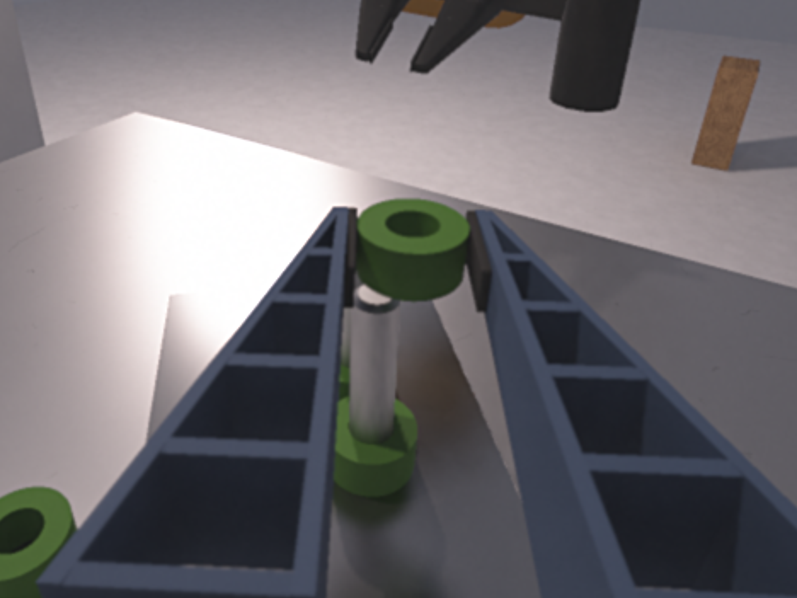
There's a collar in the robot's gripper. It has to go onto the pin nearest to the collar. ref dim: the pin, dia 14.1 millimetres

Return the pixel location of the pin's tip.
(376, 293)

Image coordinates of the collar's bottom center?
(409, 270)

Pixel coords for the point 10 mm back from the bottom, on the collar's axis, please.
(411, 239)

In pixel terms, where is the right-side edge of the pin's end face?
(394, 294)

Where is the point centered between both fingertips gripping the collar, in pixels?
(410, 227)

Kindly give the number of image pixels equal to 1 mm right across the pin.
3.5

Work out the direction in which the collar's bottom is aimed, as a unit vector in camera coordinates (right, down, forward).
[0.00, 0.88, 0.47]

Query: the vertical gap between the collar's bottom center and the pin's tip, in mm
7.8

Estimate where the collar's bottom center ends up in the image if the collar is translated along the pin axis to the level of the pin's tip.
(408, 293)

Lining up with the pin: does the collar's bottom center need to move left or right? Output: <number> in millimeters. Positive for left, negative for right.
9.0

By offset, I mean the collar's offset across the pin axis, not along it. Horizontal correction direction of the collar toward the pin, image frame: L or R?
L
